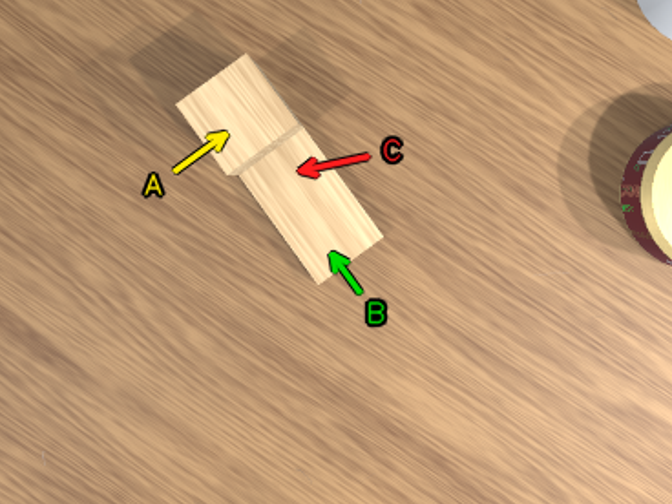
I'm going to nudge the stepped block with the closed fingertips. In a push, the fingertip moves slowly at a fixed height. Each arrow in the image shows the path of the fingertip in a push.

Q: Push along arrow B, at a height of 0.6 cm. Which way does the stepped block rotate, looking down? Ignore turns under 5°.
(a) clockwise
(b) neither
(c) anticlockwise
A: b
